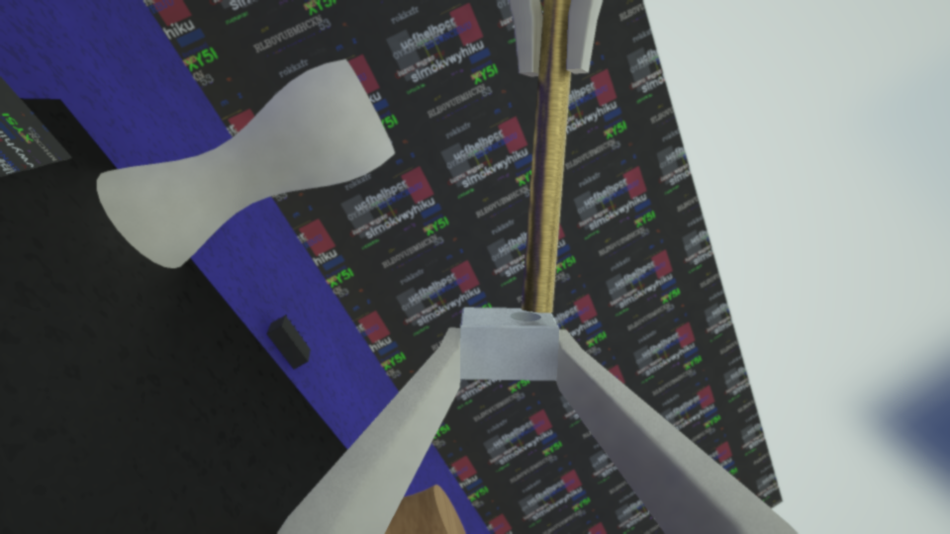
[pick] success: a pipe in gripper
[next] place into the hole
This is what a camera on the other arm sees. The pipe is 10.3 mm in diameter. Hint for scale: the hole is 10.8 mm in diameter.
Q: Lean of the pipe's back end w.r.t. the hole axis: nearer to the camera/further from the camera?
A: further
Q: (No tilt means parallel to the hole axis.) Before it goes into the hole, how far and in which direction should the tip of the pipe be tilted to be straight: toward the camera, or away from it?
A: 10° away from the camera
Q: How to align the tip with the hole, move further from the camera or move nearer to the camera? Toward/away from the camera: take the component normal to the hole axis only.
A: further
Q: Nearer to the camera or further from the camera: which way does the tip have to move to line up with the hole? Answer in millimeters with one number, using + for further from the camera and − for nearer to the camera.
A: +6.9
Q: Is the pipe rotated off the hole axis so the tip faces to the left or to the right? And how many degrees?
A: left, 2°
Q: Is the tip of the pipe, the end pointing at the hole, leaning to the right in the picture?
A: No
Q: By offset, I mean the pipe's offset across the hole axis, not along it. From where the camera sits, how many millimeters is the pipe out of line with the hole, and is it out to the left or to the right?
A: 3.7 mm, to the right
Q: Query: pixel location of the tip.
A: (536, 310)
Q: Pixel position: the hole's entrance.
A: (525, 316)
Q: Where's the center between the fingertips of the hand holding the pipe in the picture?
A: (554, 72)
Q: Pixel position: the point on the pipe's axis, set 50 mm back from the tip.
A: (548, 158)
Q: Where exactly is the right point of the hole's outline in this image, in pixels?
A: (541, 317)
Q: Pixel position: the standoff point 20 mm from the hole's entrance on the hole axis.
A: (527, 259)
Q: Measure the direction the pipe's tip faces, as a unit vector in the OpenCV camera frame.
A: [-0.07, 1.00, 0.03]
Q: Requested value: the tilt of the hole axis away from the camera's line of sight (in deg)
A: 72°
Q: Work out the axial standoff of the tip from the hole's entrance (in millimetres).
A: 4.3 mm
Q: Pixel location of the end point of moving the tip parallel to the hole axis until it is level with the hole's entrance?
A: (536, 323)
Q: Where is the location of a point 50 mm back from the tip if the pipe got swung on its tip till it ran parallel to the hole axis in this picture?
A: (543, 154)
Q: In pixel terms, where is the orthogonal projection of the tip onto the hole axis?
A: (525, 304)
